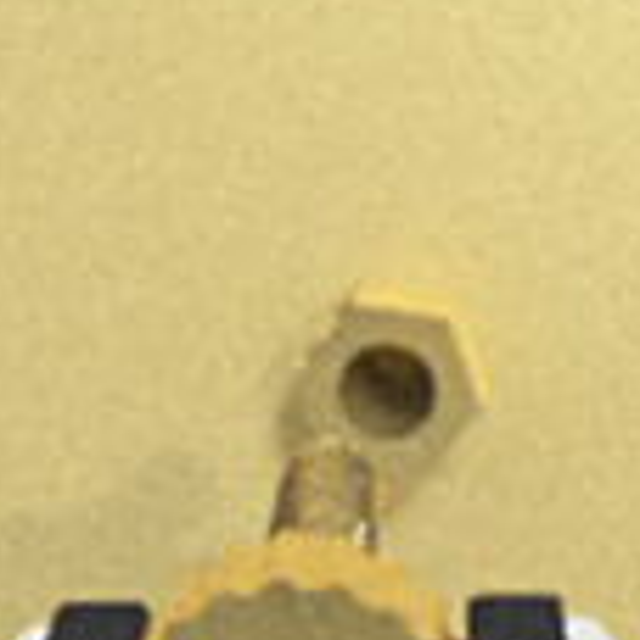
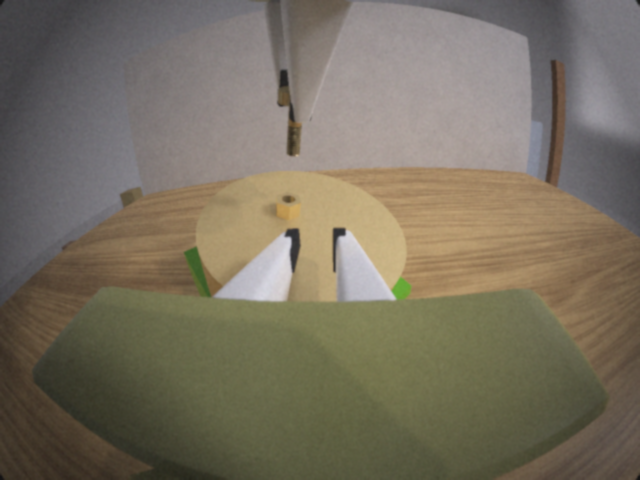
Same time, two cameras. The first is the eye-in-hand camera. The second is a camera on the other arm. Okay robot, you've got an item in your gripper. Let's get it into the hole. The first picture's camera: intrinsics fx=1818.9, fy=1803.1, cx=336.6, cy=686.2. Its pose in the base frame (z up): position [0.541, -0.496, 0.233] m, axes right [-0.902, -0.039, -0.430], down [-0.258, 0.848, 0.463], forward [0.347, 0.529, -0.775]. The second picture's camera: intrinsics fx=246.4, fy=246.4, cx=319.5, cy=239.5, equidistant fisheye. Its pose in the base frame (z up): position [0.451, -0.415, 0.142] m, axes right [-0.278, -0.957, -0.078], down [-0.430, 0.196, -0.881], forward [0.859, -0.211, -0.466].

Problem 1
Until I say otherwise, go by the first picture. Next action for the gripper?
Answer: Tilt the item's back end 4° left and 5° toward the top of the picture, pivoting on its tip. Move the item 1.0 mm right. Then push it straight in.
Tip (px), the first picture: (331, 489)
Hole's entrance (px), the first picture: (386, 392)
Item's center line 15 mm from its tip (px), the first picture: (319, 571)
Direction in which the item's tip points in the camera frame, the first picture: [0.05, -0.46, 0.89]
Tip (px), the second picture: (293, 153)
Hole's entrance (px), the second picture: (288, 199)
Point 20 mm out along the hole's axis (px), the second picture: (291, 171)
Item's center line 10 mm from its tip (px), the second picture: (293, 138)
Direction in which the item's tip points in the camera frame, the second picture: [-0.11, 0.66, 0.74]
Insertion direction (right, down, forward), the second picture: [-0.16, 0.73, 0.67]
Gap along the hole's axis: 31.1 mm
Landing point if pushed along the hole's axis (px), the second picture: (288, 198)
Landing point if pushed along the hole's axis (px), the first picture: (375, 391)
